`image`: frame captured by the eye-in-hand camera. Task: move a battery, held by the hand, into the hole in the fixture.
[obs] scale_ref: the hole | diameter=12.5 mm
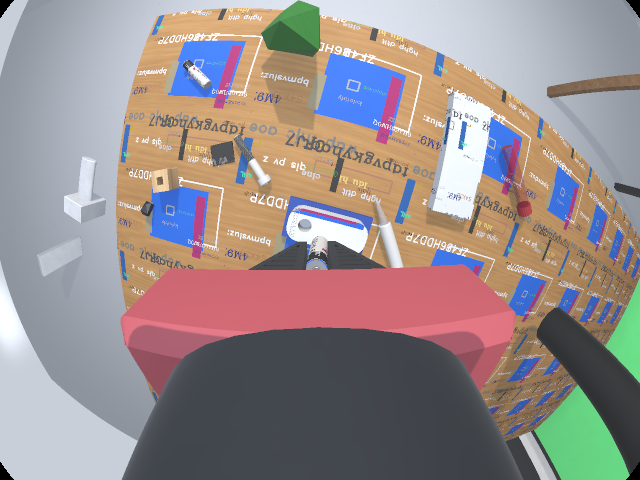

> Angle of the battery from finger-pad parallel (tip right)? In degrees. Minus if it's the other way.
3

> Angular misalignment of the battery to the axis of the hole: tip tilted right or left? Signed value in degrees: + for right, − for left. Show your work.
Tip at [319, 243]
30 mm back along its center line: [317, 259]
If it were straight, that would be at [319, 262]
The difference has a component of 1.7 px left
At about 1.93 px/mm, that's 1.7 / 1.93 = 0.9 mm
Its rear end leans asin(0.9 / 30) = 2° that way, so its tip points right
=> 2

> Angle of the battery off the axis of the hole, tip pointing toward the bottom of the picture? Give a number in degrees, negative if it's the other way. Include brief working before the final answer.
Tip at [319, 243]
30 mm back along its center line: [317, 259]
If it were straight, that would be at [319, 262]
The difference has a component of 3.0 px toward the top of the picture
At about 1.77 px/mm, that's 3.0 / 1.77 = 1.7 mm
Its rear end leans asin(1.7 / 30) = 3° that way, so its tip points toward the bottom of the picture
=> 3

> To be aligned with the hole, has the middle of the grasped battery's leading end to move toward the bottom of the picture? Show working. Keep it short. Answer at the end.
Tip at [319, 243], hole at [304, 225]
Gap along the axis ≈ 66.4 mm
Pushed straight in, it lands at [320, 219]
Its miss has a component of 6.0 px toward the top of the picture
Scale that way ≈ 1.08 px/mm
Offset = 6.0 / 1.08 = 5.6 mm
=> yes

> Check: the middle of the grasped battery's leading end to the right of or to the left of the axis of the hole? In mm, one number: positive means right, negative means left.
14.1

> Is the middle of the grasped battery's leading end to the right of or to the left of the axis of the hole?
right

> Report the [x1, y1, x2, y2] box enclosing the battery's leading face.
[311, 236, 327, 251]

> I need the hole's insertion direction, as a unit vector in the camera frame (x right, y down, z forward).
[0.01, -0.31, 0.95]

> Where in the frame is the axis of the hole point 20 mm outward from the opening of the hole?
[303, 231]

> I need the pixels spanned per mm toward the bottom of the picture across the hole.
1.1

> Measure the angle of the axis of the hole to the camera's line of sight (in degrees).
15

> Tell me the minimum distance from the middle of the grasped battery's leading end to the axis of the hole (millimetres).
15.2
